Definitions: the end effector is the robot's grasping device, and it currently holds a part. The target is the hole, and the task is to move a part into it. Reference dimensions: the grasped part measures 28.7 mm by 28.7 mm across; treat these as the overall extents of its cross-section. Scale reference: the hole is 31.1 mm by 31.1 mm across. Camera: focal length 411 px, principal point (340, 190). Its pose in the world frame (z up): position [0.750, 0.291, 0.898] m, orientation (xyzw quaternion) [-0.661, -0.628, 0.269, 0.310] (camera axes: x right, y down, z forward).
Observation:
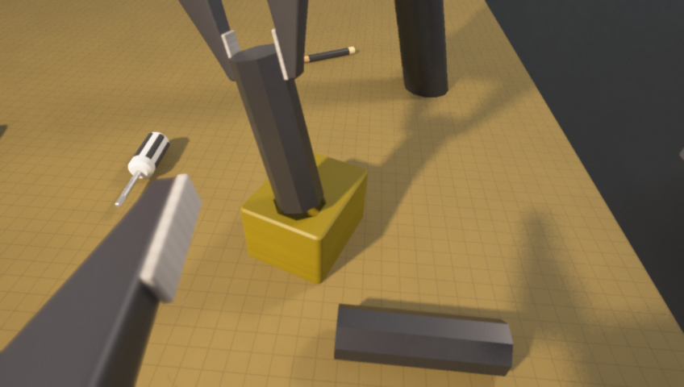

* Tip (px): (300, 199)
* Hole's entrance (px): (299, 201)
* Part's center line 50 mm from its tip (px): (280, 130)
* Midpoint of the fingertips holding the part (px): (265, 77)
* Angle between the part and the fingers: 0 degrees
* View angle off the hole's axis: 47 degrees
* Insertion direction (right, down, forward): [-0.03, 0.75, 0.66]
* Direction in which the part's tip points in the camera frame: [0.19, 0.82, 0.54]
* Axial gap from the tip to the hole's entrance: 4.9 mm
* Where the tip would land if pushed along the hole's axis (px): (300, 205)
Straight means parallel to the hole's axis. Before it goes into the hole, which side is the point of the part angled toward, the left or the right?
It's angled toward the right.
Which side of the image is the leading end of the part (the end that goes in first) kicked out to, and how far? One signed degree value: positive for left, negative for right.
-12°
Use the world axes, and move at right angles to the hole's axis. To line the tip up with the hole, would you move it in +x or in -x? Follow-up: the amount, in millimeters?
-x, 3.8 mm
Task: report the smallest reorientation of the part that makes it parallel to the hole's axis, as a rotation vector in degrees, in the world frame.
[-12, 9, 0]
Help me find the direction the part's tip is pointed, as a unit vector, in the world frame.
[0.16, 0.21, -0.96]
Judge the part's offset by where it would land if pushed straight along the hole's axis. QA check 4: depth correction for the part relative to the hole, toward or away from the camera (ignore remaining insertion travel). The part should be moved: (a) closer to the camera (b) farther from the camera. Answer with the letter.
b
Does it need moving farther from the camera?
Yes.
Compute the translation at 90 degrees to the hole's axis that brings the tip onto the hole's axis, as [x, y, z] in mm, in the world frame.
[-3.8, -0.7, 0.0]
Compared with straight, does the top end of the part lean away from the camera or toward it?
away
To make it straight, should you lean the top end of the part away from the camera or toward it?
toward
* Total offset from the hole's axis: 3.9 mm
